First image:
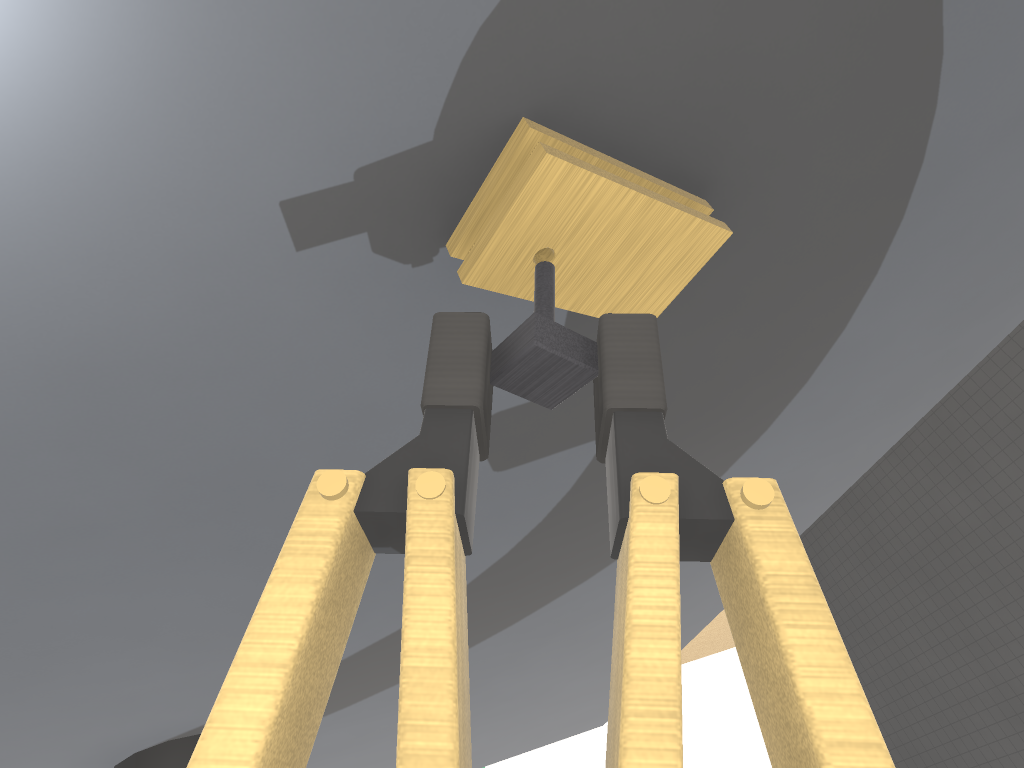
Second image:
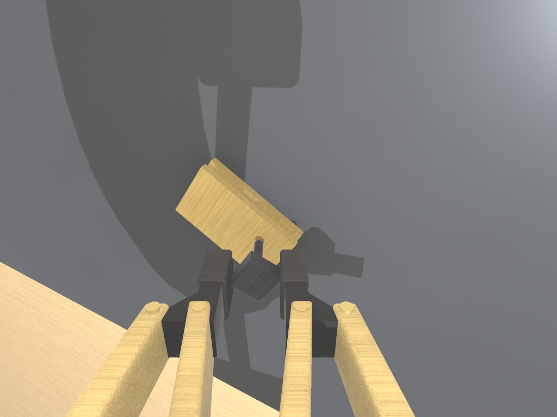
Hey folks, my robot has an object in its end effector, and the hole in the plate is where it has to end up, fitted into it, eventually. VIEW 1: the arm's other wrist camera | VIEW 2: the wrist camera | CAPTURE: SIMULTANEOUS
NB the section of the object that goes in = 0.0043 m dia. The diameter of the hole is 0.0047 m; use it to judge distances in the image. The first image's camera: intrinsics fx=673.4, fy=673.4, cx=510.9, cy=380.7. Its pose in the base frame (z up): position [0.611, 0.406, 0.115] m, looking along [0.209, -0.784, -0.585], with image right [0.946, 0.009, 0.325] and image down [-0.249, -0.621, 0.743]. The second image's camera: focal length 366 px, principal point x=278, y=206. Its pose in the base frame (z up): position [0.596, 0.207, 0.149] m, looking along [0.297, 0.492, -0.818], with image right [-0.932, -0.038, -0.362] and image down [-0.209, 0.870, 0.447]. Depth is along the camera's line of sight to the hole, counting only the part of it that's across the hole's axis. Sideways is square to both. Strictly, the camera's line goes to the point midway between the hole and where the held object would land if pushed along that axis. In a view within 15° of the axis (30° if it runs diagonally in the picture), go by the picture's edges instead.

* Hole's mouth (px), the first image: x=544, y=257
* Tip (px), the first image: x=544, y=268
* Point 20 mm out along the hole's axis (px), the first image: x=580, y=321
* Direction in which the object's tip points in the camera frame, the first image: [0.04, -0.81, 0.59]
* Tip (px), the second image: x=258, y=243
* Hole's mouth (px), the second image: x=259, y=240
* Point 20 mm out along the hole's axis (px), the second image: x=241, y=264
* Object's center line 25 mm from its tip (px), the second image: x=256, y=276
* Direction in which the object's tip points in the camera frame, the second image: [0.00, -0.45, 0.89]
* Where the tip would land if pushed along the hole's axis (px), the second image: x=261, y=240
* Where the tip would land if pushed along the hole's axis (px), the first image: x=539, y=259
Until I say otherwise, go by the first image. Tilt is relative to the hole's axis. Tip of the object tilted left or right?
Right
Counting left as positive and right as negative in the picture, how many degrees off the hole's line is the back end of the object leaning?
20.3°
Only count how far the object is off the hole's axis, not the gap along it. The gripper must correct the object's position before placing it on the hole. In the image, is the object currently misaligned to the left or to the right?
To the left
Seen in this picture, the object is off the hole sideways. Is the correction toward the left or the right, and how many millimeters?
Toward the right, 1 mm
